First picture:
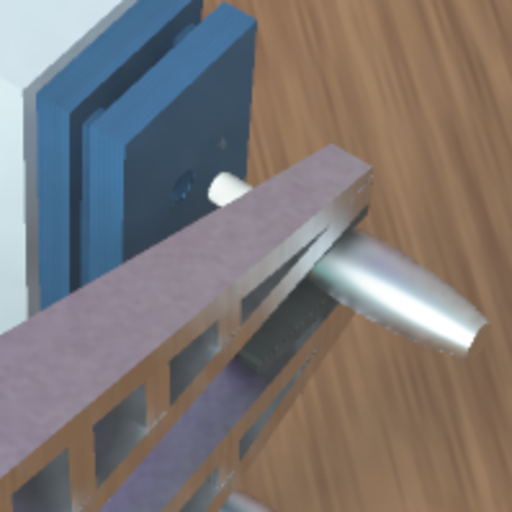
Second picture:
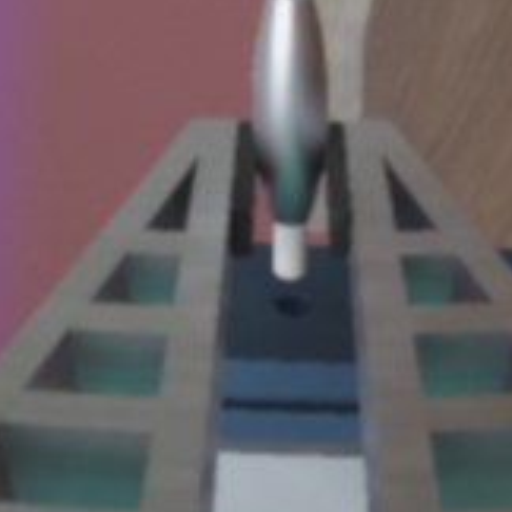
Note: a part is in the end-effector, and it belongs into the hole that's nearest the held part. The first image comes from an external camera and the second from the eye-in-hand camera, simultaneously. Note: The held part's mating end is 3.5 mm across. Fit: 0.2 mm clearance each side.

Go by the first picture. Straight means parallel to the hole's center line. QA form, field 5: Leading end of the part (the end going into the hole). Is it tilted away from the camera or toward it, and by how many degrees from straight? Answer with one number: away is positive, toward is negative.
3°
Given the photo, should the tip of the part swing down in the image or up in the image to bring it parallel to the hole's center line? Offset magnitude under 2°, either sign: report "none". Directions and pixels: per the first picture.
none
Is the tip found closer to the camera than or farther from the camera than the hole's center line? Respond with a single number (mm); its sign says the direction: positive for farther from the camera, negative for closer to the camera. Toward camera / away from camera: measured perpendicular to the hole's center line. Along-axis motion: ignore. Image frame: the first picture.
+1
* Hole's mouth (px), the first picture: (181, 187)
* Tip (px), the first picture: (218, 185)
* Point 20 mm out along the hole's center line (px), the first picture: (334, 281)
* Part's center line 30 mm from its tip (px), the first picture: (451, 324)
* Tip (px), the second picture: (290, 269)
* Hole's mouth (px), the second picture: (293, 304)
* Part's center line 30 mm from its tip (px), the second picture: (290, 21)
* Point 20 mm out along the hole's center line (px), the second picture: (303, 146)
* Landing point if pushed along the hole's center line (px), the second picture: (289, 291)
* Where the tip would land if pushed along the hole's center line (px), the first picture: (195, 171)
